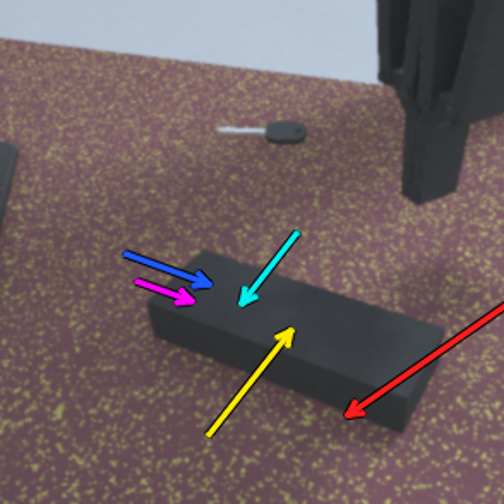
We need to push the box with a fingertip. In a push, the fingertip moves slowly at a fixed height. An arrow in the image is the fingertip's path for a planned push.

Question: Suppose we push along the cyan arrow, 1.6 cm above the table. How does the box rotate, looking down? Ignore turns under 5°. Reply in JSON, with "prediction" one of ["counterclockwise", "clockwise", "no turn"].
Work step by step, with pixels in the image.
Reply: The push goes from (296, 233) to (242, 303).
In the image, it goes mostly down.
The center of mass is at (293, 332). Projected to the push's height, it's at (292, 322).
The push's line passes left of the center of mass.
Pushing down, left of the center of mass, turns it counterclockwise.
Answer: {"prediction": "counterclockwise"}
